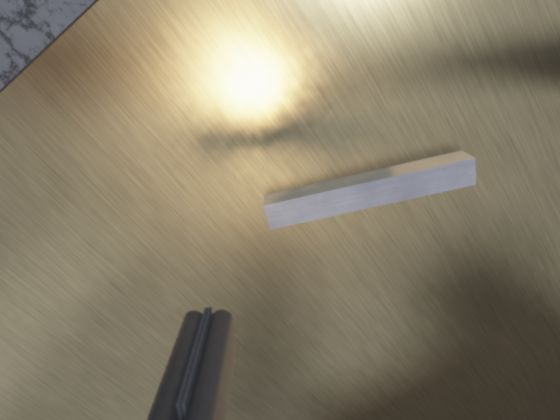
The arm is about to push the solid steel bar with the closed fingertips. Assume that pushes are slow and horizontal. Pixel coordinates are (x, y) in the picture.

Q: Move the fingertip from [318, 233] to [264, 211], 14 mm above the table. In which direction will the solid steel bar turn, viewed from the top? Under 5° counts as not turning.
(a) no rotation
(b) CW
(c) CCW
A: b
